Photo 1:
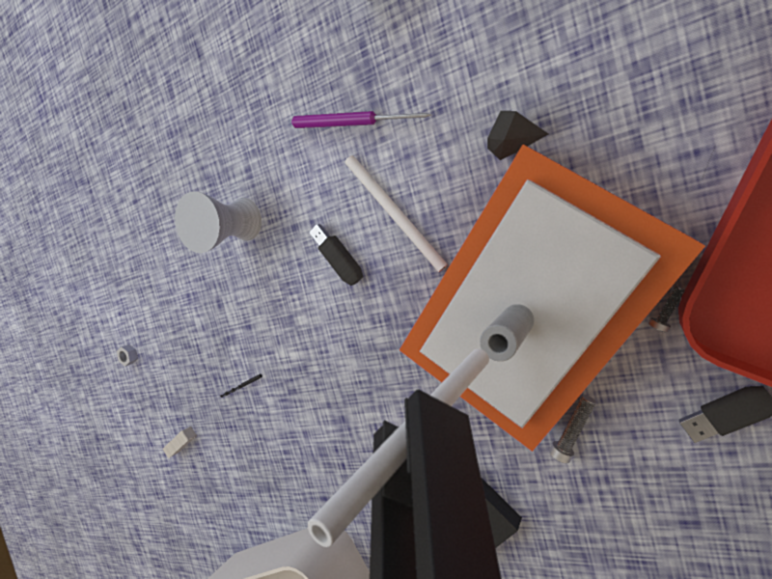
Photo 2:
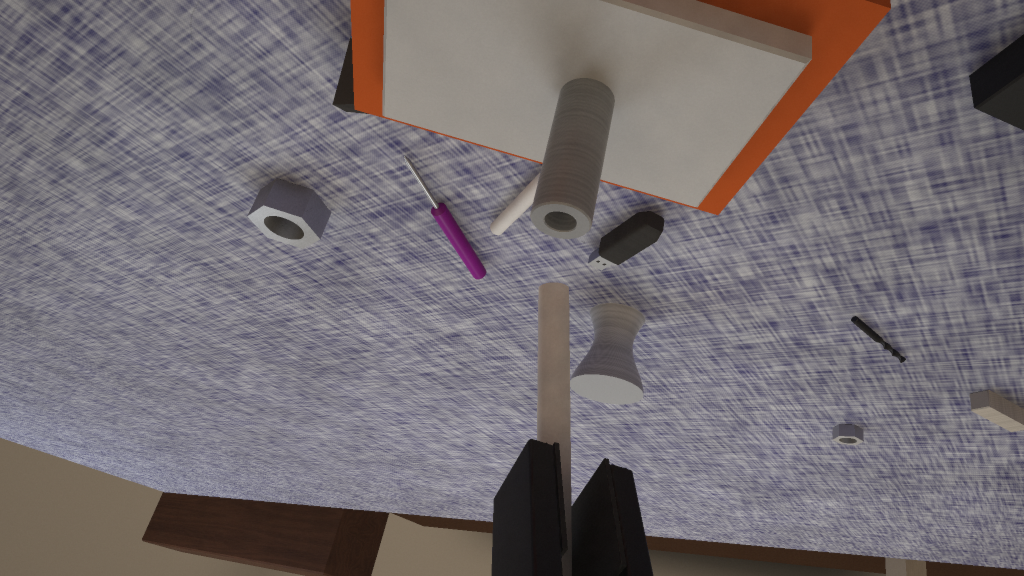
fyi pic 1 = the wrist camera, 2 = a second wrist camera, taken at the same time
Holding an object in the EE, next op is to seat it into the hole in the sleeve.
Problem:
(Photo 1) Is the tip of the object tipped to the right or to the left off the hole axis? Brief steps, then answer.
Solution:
Tip at (480, 357)
50 mm back along its center line: (411, 432)
If it were straight, that would be at (431, 413)
The difference has a component of 21.1 px to the left
At about 3.41 px/mm, that's 21.1 / 3.41 = 6.2 mm
Its back end leans asin(6.2 / 50) = 7° that way, so its tip points to the right
Answer: right
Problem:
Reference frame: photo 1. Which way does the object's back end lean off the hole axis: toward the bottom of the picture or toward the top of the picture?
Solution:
down
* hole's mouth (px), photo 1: (498, 343)
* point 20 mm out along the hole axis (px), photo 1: (485, 359)
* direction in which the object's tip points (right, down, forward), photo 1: [0.54, -0.31, 0.78]
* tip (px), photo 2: (553, 288)
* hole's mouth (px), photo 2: (560, 222)
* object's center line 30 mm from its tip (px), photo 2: (553, 417)
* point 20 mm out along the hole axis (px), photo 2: (544, 293)
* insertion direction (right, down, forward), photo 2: [0.21, -0.86, 0.47]
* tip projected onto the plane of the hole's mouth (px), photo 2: (566, 228)
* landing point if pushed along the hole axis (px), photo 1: (491, 344)
